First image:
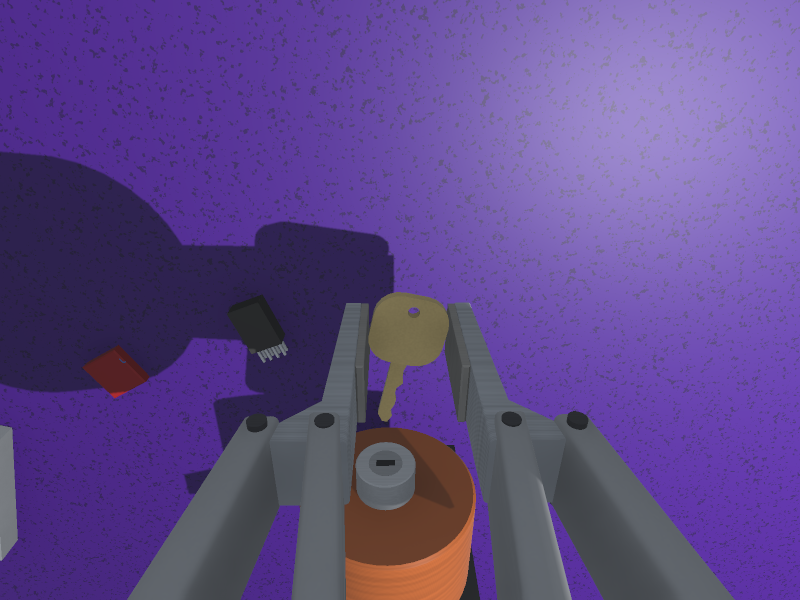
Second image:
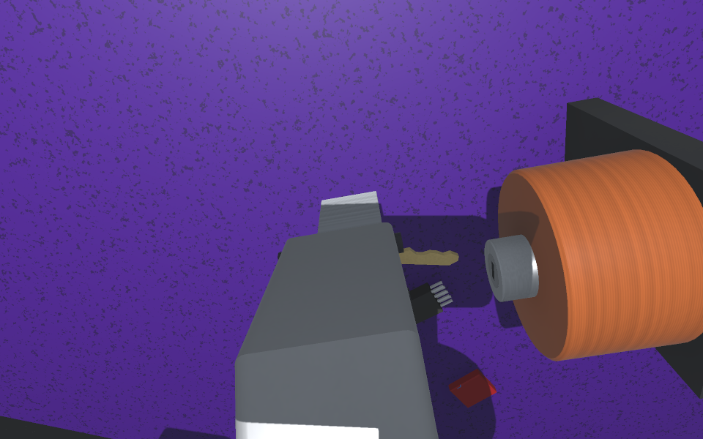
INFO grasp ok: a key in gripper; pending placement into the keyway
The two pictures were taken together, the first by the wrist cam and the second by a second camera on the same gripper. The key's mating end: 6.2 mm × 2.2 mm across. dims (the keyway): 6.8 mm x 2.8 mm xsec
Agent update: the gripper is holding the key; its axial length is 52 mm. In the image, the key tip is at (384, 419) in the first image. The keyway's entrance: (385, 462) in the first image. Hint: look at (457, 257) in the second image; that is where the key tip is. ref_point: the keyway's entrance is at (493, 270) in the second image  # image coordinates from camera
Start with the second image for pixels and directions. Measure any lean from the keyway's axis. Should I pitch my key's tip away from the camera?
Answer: No.
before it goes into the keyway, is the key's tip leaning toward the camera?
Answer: no
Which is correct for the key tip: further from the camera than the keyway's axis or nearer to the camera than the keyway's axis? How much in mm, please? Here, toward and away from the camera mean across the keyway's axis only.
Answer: further, 10 mm
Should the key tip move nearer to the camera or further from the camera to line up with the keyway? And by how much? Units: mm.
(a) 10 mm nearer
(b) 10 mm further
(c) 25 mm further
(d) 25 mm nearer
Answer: a
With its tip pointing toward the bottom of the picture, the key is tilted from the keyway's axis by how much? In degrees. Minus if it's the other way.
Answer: 11
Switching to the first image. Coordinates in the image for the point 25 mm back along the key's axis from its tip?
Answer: (399, 364)
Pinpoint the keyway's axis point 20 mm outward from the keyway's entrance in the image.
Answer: (385, 419)
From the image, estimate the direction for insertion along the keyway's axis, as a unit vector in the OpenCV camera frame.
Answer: [-0.01, 0.89, 0.46]
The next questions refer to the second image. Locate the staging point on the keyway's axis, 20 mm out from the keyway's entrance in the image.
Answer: (435, 279)
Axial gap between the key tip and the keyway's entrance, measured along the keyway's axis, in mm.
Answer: 9 mm
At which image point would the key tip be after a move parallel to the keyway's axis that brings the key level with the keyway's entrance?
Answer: (482, 252)
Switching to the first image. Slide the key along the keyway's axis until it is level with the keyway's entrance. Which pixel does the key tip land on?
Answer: (384, 438)
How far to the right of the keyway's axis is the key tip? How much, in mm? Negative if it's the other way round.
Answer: 0
